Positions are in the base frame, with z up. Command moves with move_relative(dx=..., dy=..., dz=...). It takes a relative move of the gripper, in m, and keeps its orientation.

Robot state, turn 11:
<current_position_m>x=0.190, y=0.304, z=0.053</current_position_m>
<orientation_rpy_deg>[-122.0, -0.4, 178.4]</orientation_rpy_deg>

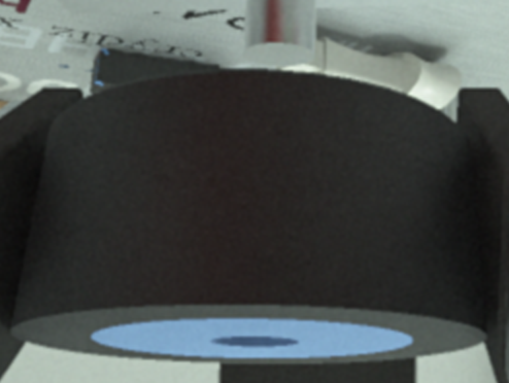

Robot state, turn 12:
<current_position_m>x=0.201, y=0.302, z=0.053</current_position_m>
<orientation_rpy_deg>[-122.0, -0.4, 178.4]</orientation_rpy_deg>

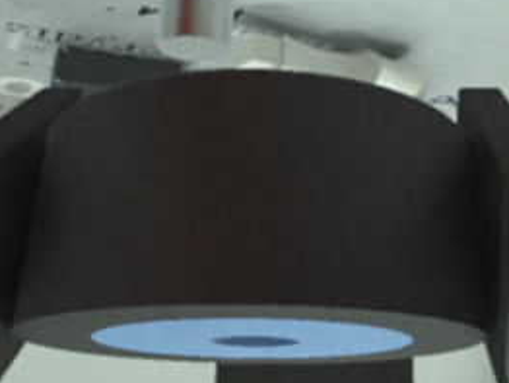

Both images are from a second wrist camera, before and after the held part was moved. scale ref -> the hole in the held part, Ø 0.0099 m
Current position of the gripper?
x=0.201, y=0.302, z=0.053
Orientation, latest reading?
[-122.0, -0.4, 178.4]
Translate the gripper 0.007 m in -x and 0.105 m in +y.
move_relative(dx=-0.007, dy=0.105, dz=0.000)
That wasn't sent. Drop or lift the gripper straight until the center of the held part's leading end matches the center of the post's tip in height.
move_relative(dx=0.000, dy=0.000, dz=-0.013)
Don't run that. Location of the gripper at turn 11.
x=0.190, y=0.304, z=0.053
